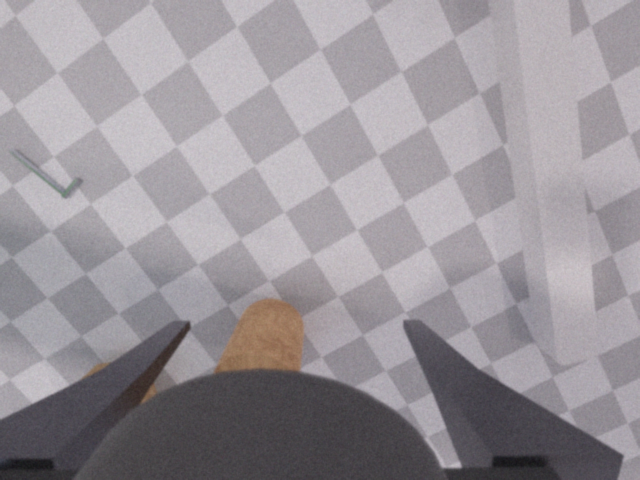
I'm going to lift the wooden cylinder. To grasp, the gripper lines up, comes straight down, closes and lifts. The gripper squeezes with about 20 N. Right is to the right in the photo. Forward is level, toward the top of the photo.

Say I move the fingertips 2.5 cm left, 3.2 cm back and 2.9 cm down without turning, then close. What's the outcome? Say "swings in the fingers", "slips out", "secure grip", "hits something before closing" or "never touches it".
secure grip

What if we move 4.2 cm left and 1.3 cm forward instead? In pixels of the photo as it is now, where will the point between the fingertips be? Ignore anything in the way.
(198, 296)

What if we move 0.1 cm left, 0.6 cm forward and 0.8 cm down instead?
(295, 302)

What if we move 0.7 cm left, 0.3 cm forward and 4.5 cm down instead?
(289, 280)

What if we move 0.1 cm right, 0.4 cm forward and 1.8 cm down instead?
(301, 297)
